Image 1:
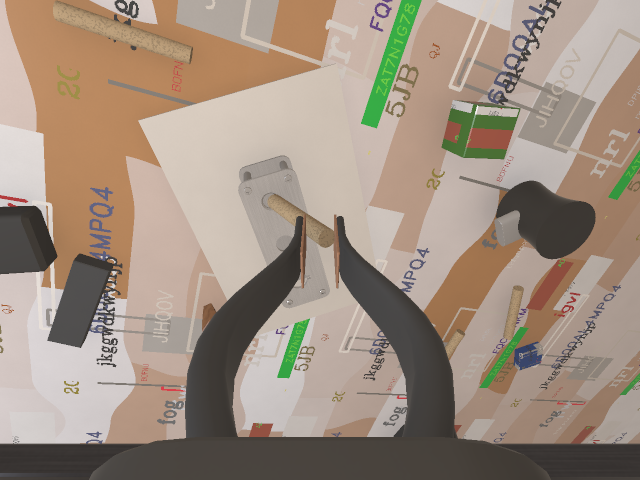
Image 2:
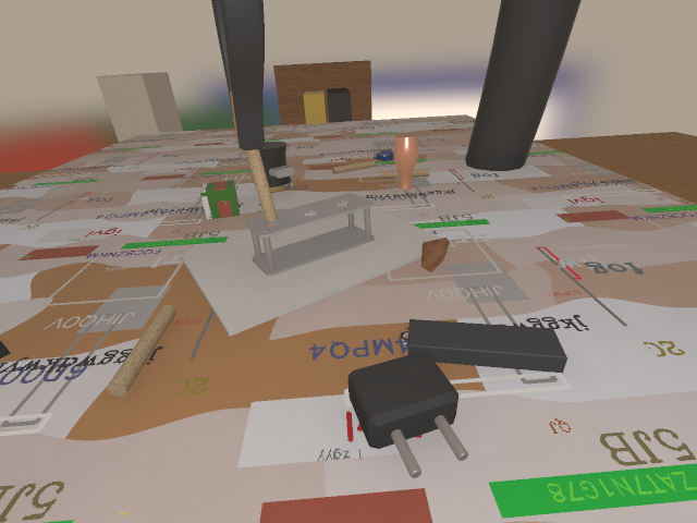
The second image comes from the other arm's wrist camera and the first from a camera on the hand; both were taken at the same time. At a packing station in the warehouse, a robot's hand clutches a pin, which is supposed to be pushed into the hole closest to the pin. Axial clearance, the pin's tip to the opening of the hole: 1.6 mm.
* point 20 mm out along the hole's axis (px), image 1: [273, 214]
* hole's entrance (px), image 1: [270, 201]
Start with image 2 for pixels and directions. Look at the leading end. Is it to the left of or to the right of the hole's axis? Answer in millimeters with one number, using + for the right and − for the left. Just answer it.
-0.7
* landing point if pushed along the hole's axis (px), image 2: [272, 222]
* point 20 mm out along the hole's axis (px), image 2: [268, 196]
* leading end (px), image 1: [274, 201]
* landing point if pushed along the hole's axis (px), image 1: [274, 200]
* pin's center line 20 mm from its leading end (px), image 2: [264, 193]
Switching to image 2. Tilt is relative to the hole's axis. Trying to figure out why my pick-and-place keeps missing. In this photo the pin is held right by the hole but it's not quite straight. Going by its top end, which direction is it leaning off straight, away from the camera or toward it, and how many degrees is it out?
Away from the camera, 17°
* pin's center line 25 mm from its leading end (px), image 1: [291, 213]
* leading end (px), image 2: [271, 220]
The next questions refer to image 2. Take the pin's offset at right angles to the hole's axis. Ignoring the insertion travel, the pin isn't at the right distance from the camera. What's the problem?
It's too far from the camera.
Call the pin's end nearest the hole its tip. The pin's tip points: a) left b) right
b
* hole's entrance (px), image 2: [273, 223]
